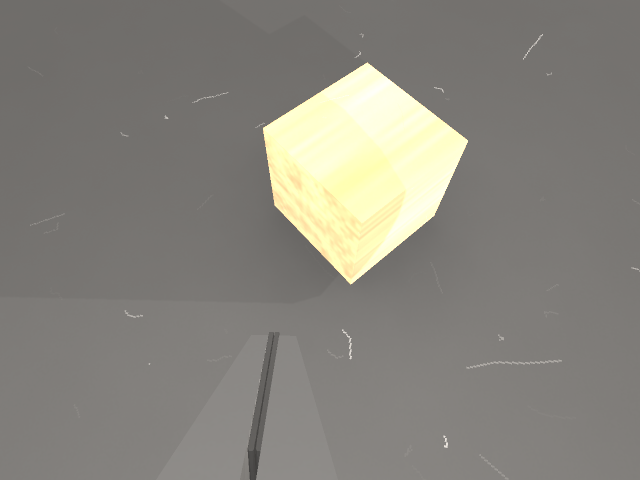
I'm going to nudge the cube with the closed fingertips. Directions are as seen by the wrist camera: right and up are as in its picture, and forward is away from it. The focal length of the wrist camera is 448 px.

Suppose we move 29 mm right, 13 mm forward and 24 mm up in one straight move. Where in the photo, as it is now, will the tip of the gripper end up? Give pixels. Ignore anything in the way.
(390, 250)

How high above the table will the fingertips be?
38 mm

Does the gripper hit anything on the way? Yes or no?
No
